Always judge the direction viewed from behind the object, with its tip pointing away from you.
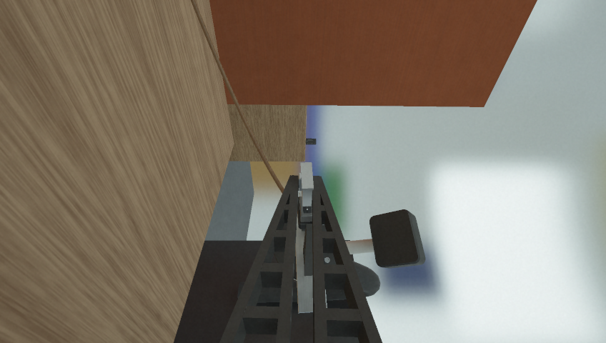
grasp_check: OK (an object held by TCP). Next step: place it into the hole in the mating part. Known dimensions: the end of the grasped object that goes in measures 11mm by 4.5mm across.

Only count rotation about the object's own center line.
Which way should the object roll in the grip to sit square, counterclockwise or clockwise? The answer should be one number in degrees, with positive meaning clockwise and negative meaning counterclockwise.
5
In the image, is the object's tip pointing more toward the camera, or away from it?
Away
